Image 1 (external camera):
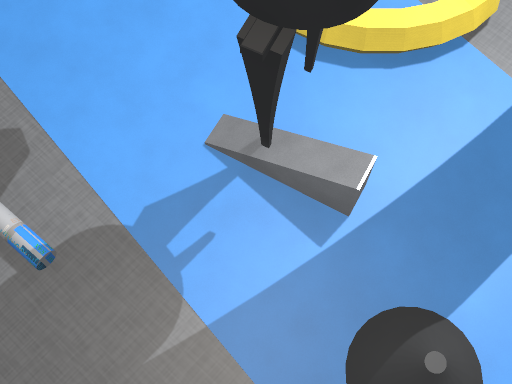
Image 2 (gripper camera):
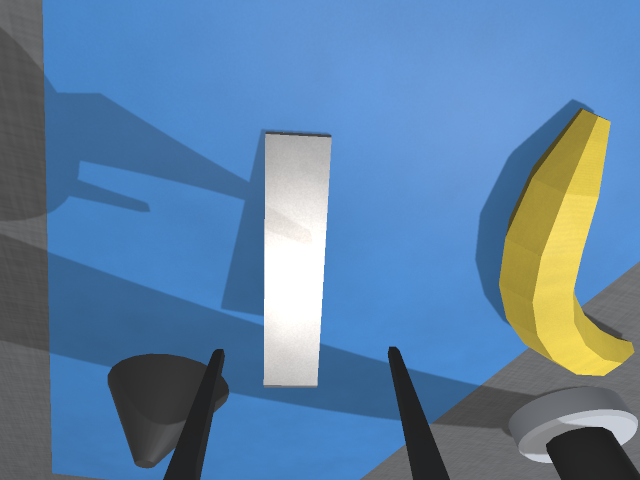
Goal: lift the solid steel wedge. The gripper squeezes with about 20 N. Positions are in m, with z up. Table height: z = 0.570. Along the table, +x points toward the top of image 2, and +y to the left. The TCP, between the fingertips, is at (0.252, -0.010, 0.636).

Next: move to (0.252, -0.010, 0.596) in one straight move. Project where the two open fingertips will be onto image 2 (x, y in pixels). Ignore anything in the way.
(241, 273) and (371, 272)

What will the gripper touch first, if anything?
Nothing

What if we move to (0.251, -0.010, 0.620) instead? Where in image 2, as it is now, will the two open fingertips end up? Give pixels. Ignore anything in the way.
(232, 317) and (380, 316)

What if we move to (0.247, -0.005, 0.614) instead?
(224, 314) and (364, 312)
